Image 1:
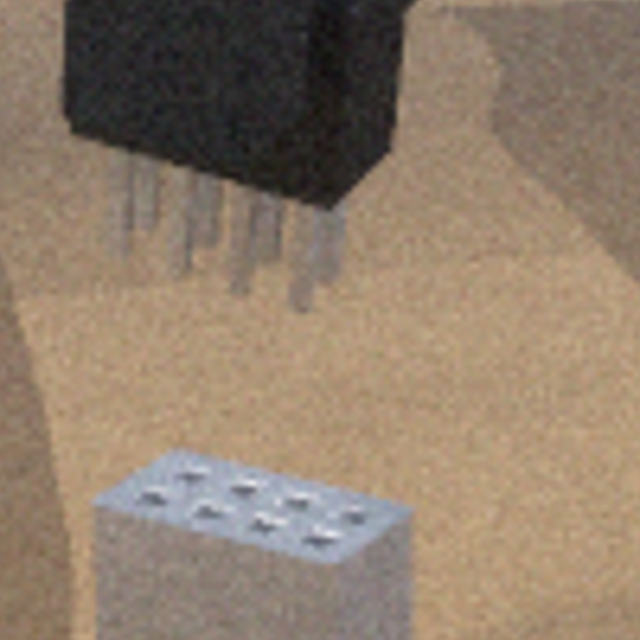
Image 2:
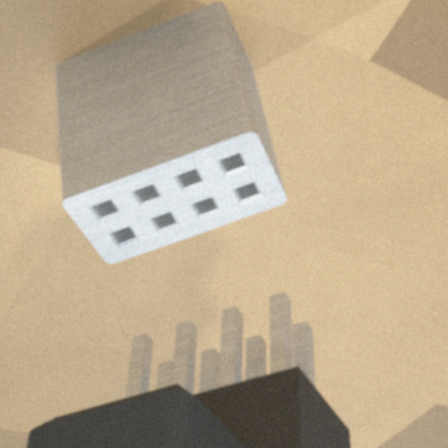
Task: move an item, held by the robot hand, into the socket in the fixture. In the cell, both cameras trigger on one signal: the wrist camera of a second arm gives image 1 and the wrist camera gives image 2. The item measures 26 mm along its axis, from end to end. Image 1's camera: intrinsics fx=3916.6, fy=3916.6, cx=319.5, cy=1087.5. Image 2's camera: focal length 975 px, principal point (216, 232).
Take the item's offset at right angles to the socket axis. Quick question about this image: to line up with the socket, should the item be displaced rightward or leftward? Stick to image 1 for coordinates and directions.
It should be displaced rightward.
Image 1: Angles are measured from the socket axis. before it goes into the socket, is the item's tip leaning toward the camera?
no
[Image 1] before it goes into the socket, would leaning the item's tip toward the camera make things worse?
no
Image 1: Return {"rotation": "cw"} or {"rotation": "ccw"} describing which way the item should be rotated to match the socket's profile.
{"rotation": "cw"}
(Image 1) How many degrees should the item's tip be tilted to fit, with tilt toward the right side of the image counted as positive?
5°
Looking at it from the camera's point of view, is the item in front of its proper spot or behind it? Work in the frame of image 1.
behind
